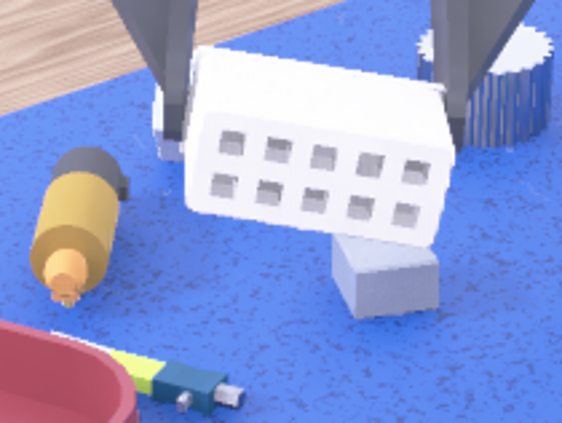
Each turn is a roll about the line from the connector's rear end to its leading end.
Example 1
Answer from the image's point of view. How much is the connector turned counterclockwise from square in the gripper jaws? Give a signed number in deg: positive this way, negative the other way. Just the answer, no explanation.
-8
